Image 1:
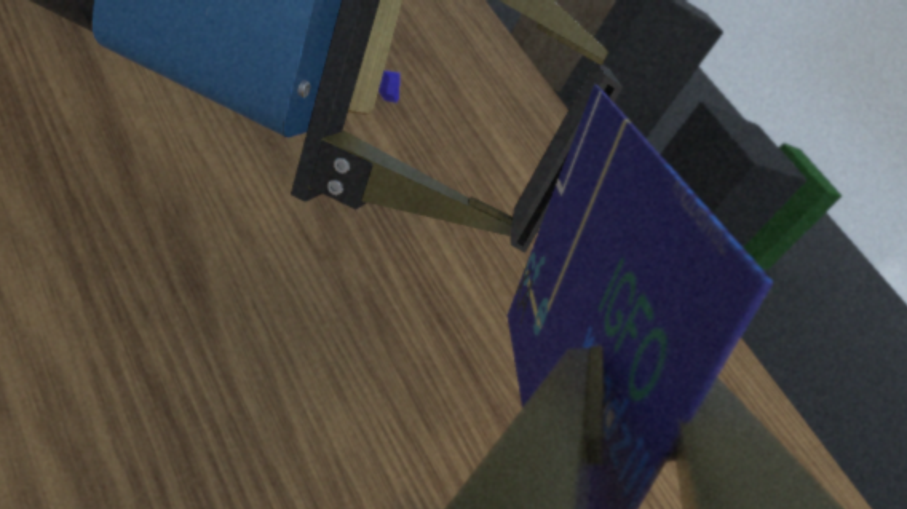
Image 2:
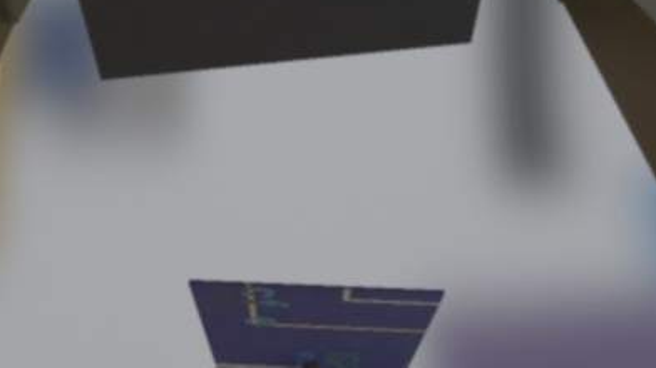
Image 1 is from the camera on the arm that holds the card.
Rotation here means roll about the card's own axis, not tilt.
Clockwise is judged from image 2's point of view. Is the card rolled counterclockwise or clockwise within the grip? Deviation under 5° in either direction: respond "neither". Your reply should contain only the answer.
counterclockwise
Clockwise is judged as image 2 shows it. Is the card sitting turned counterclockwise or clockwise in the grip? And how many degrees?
27° counterclockwise
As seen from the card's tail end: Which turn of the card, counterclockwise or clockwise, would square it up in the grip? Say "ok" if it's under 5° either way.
counterclockwise
